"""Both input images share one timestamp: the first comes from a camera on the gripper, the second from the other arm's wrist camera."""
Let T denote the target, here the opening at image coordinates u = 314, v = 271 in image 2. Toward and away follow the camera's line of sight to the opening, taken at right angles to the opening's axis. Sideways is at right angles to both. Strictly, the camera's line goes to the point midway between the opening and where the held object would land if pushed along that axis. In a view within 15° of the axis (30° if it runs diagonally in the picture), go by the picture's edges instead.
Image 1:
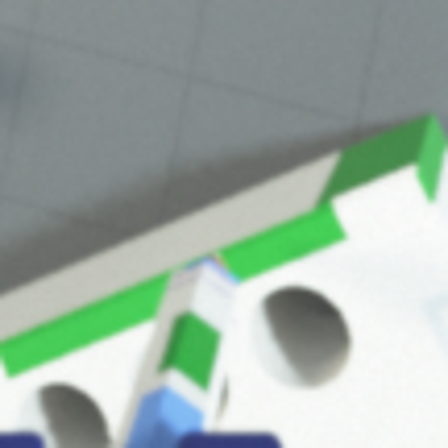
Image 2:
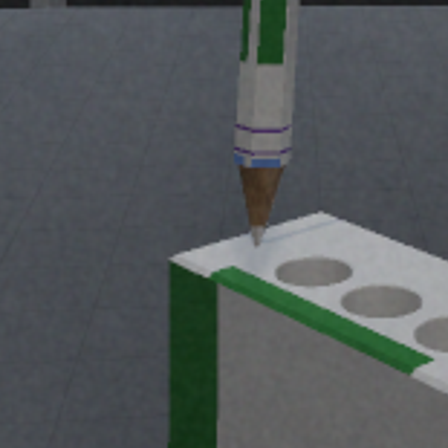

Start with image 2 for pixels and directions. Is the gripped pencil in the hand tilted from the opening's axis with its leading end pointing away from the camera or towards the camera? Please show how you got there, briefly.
Leading end at [256, 246]
30 mm back along its center line: [269, 38]
If it were straight, that would be at [258, 41]
The difference has a component of 3.9 px away from the camera
At about 1.52 px/mm, that's 3.9 / 1.52 = 2.6 mm
Its back end leans asin(2.6 / 30) = 5° that way, so its leading end points towards the camera
Answer: Towards
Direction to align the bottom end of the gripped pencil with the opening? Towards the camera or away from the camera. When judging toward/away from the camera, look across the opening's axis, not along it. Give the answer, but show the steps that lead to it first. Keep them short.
Image 2: leading end at [256, 246], opening at [314, 271]
Image 1: leading end at [215, 257], opening at [299, 338]
Let g be the gap along the axis, d the offset away from image 2's camera, and s the offset to the right in image 2
s ≈ -8.5 mm
In image 2 it looks 3.7 mm out along the axis: 0.93 g + 0.36 d + 0.01 s = 3.7
In image 1 it looks -11.5 mm across the axis (right is positive): 0.98 d + 0.18 s = -11.5
Solving: g = 8.0 mm, d = -10.2 mm
Answer: Away
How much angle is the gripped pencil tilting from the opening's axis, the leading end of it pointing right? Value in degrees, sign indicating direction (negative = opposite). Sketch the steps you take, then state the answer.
Leading end at [256, 246]
30 mm back along its center line: [269, 38]
If it were straight, that would be at [258, 41]
The difference has a component of 10.2 px right
At about 7.03 px/mm, that's 10.2 / 7.03 = 1.5 mm
Its back end leans asin(1.5 / 30) = 3° that way, so its leading end points left
Answer: -3
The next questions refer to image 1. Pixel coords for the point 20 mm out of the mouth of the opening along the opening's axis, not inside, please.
[274, 398]
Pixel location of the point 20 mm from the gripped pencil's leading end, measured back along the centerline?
[196, 324]
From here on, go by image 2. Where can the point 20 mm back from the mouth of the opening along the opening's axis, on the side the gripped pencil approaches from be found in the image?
[316, 143]
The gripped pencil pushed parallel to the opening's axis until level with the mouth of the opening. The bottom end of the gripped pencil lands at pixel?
[256, 299]
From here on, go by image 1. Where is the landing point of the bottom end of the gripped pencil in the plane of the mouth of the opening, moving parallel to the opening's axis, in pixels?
[227, 238]
